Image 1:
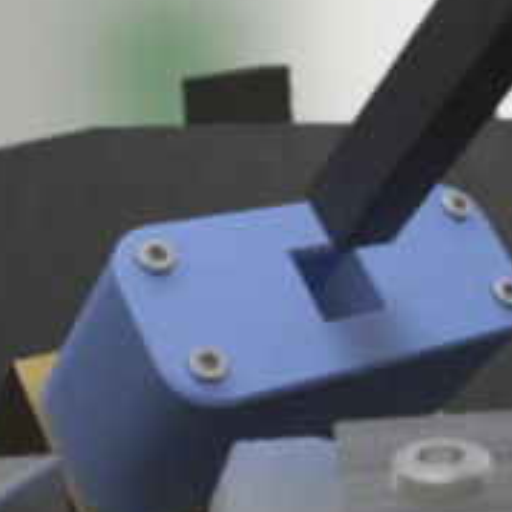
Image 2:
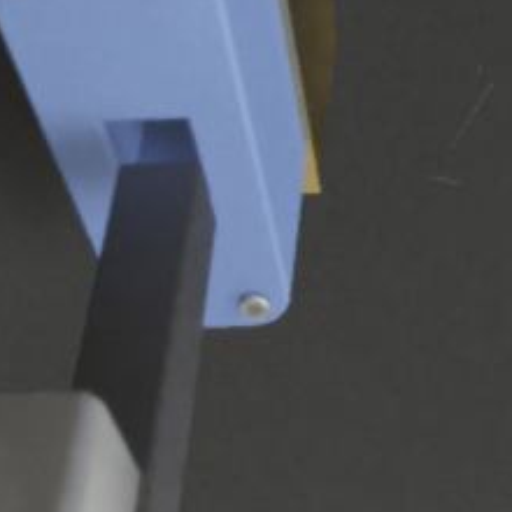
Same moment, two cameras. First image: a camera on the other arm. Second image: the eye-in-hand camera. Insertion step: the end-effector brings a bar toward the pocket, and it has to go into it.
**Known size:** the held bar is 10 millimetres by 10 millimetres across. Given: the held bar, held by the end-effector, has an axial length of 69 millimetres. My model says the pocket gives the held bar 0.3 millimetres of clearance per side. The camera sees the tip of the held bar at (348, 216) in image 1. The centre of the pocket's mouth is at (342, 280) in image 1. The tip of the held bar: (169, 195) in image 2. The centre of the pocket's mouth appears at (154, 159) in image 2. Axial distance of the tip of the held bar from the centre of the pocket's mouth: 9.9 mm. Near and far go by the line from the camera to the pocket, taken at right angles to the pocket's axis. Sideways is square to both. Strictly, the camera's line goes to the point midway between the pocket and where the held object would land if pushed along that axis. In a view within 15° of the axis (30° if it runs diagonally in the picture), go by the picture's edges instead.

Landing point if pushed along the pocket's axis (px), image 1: (318, 259)
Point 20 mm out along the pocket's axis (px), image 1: (409, 193)
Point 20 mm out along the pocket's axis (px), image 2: (129, 265)
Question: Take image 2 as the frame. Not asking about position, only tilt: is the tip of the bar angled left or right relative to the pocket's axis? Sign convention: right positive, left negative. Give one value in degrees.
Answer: -2
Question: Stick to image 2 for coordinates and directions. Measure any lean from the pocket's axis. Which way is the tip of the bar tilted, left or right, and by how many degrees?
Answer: Left, 2 degrees
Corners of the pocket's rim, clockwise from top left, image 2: (101, 125), (184, 122), (204, 191), (127, 194)
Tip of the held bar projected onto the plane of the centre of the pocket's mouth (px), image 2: (180, 145)
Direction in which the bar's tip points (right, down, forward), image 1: [-0.50, 0.58, 0.64]
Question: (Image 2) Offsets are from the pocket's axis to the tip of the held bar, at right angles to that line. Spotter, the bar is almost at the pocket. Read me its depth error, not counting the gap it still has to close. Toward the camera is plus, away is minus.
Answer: +3.5 mm
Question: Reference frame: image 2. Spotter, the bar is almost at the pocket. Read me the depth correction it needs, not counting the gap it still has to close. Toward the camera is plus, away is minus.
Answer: -3.5 mm
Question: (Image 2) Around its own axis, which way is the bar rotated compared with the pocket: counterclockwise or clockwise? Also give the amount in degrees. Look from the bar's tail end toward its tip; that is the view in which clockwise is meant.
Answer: 0°
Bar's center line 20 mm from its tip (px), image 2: (148, 315)
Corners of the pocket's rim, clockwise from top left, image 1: (293, 254), (355, 243), (389, 305), (328, 319)
